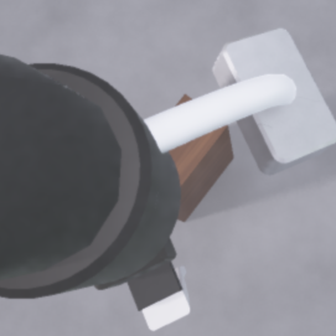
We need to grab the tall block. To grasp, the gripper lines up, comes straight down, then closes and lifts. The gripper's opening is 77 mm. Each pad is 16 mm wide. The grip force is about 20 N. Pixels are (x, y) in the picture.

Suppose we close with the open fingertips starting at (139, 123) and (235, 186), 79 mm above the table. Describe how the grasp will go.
It's held firmly, and lifts cleanly.
